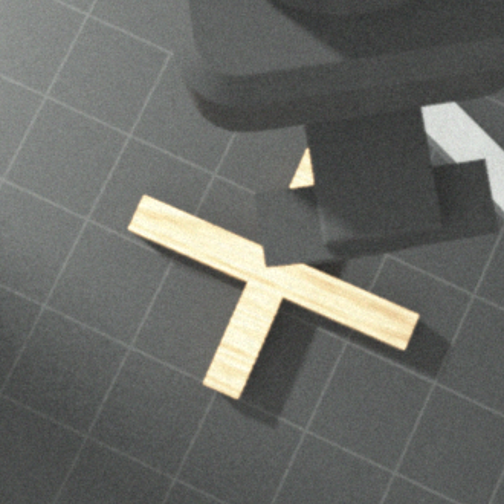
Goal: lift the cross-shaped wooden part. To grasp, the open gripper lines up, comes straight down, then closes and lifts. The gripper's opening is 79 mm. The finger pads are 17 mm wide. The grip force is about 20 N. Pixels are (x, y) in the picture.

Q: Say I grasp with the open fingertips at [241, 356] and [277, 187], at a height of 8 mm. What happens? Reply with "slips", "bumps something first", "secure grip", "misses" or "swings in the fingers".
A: bumps something first
